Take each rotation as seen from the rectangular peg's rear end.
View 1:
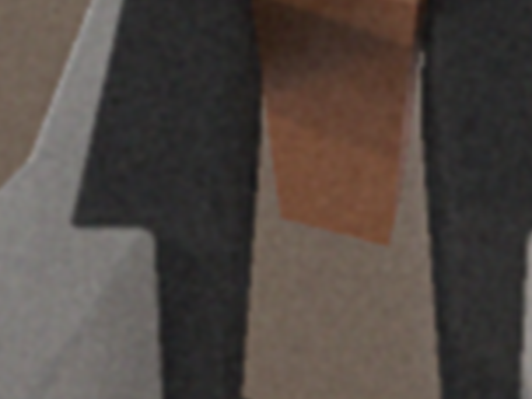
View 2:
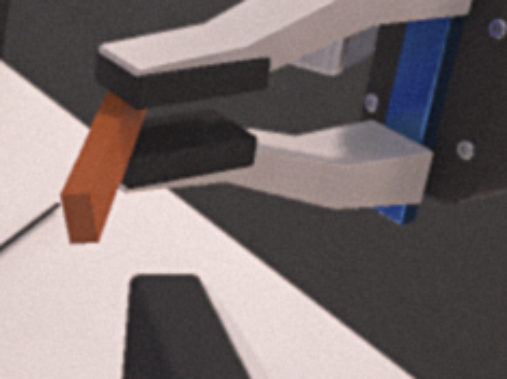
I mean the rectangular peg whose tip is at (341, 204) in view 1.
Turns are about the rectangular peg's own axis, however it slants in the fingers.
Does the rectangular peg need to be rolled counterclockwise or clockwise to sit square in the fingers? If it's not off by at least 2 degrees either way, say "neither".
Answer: counterclockwise
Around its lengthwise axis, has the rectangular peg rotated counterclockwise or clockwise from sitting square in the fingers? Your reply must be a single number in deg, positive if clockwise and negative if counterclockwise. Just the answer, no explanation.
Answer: 14.6
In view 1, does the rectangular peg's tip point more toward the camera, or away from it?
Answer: away
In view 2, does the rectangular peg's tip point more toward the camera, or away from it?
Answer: toward
